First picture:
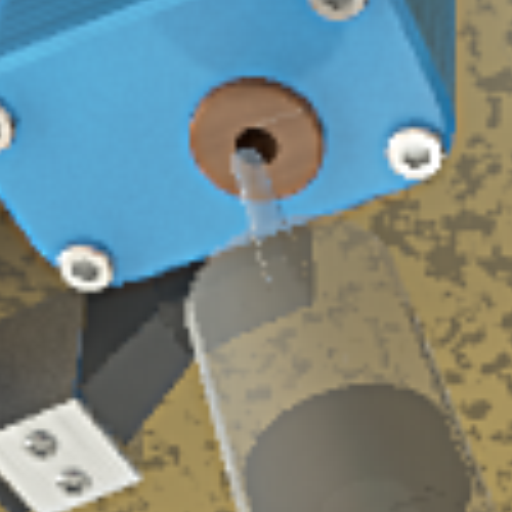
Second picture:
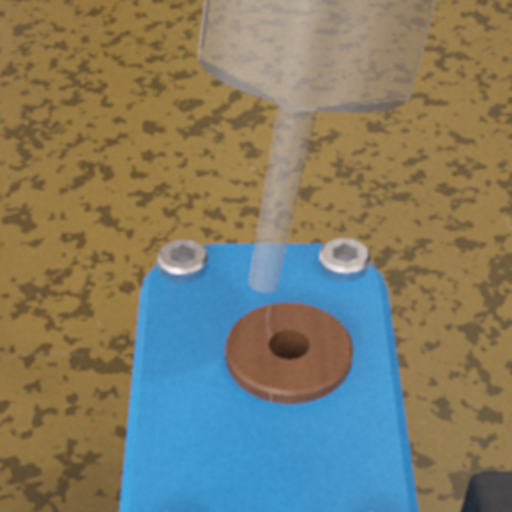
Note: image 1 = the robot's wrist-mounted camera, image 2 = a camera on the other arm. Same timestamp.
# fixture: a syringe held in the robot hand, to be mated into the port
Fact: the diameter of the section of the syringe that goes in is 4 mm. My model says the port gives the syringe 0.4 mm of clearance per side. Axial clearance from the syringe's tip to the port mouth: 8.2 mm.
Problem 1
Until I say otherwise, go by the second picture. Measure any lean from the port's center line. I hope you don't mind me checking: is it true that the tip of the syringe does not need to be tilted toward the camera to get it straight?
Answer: Yes

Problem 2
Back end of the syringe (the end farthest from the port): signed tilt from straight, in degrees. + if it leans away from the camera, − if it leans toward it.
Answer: 15°

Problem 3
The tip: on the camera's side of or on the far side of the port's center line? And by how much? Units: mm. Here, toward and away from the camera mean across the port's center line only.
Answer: Far side, 1 mm

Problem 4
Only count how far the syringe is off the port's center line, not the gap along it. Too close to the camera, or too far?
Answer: Too far.

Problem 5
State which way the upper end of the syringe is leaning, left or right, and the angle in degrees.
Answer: Right, 9 degrees

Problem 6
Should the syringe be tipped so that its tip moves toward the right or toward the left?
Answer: Its tip should move toward the right.

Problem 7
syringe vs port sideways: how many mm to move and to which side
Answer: 3 mm, right
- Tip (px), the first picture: x=247, y=160
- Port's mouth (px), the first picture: x=256, y=146
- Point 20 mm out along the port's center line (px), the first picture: x=238, y=255
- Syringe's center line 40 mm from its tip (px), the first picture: x=335, y=421
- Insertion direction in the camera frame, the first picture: [0.00, -0.72, 0.70]
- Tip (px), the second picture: x=262, y=285
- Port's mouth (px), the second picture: x=289, y=344
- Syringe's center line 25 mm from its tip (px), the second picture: x=308, y=55
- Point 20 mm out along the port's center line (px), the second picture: x=296, y=206
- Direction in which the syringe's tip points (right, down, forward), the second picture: [-0.14, 0.78, 0.61]
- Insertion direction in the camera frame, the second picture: [0.03, 0.61, 0.79]
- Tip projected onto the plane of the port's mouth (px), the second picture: x=261, y=336
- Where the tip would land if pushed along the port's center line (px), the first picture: x=254, y=119

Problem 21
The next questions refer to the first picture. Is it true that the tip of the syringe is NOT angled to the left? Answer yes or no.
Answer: no

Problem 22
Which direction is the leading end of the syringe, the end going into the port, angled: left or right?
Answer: left
